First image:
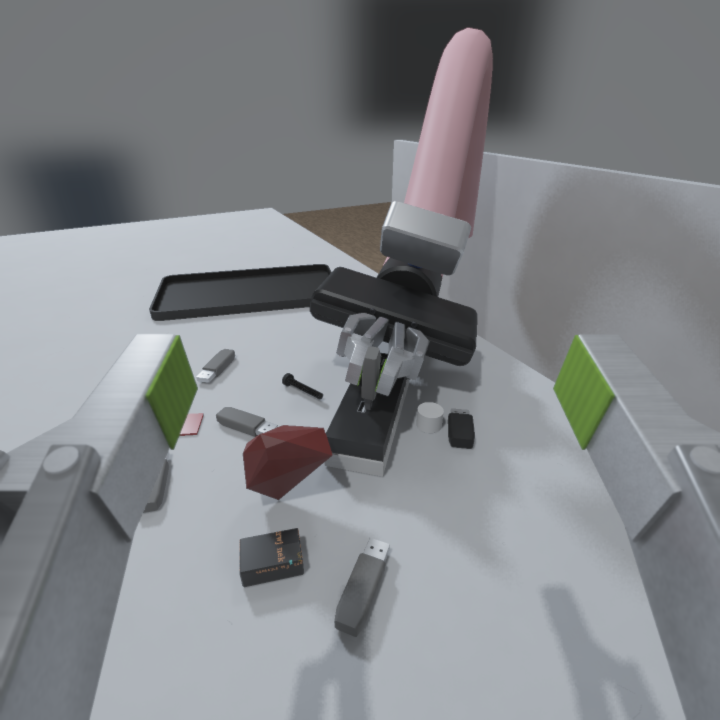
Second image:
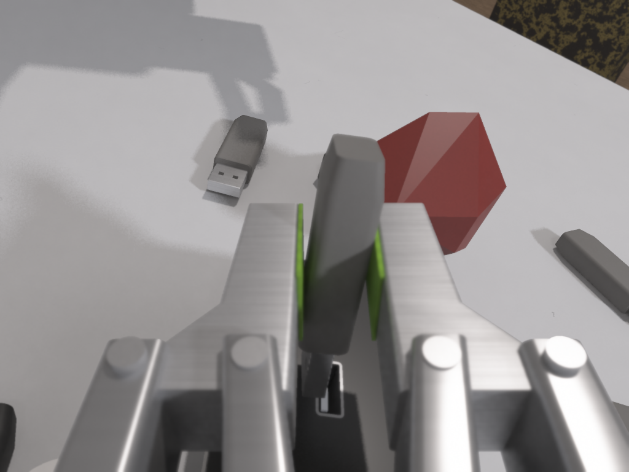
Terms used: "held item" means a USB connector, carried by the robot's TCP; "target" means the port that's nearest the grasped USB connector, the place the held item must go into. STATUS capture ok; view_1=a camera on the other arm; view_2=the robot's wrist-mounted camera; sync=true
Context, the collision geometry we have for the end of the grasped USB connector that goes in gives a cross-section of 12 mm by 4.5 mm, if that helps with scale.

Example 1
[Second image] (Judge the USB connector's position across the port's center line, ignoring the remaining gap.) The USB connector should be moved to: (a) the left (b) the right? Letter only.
b
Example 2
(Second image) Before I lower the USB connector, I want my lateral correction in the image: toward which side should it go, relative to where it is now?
The right.
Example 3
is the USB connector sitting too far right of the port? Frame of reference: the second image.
no
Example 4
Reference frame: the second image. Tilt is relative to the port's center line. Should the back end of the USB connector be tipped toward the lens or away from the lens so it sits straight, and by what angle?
Toward the lens, 10°
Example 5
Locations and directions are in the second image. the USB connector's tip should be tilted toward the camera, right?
no
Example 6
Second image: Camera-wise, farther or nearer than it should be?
Nearer
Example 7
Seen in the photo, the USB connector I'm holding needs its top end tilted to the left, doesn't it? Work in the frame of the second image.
No
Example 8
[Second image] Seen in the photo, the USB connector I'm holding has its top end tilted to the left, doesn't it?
Yes
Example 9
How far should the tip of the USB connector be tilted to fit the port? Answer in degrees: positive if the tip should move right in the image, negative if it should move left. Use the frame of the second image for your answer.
-8°
